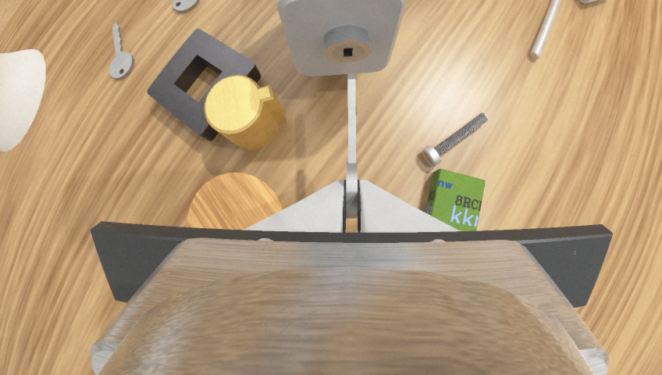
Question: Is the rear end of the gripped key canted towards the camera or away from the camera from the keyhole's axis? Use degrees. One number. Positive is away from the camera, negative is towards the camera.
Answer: 8

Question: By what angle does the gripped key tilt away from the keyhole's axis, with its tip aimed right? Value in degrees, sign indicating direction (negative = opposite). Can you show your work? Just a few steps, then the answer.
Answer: Tip at x=351, y=73
50 mm back along its center line: x=351, y=212
If it were straight, that would be at x=363, y=212
The difference has a component of 11.7 px left
At about 2.9 px/mm, that's 11.7 / 2.9 = 4.0 mm
Its rear end leans asin(4.0 / 50) = 5° that way, so its tip points right
Final answer: 5
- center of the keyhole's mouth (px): x=348, y=52
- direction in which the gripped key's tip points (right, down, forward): [0.00, -1.00, -0.03]
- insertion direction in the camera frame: [-0.07, -0.99, 0.11]
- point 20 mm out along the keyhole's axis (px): x=352, y=101
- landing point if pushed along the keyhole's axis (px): x=349, y=51
